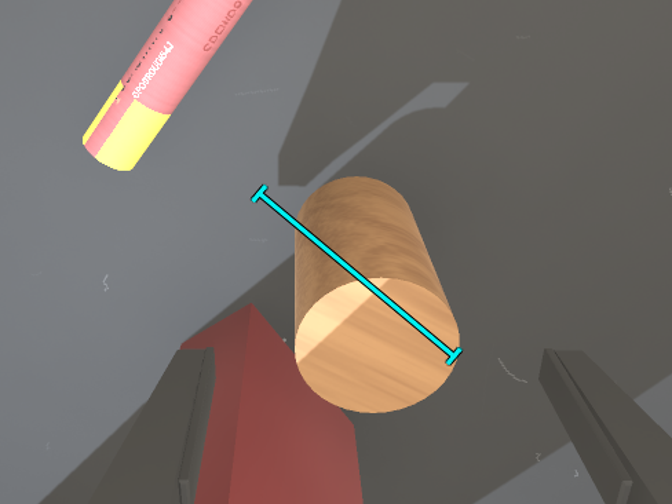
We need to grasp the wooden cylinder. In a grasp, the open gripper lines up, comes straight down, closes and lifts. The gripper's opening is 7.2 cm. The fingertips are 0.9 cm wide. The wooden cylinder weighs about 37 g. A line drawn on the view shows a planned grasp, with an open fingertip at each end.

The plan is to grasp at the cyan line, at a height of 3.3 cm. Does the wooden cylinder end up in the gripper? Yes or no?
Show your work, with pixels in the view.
Open fingertips: [259, 193] and [454, 356]
Way in: clear.
The fingers overlap it by 2.5 cm from their tips.
Width at the pads: 3.6 cm
Once gripped, the pads press on it head-on.
Weight: about 37 g
Center of mass: [363, 280], 0.2 cm horizontally from the middle of where it's gripped
The pads can hold that.
Answer: Yes
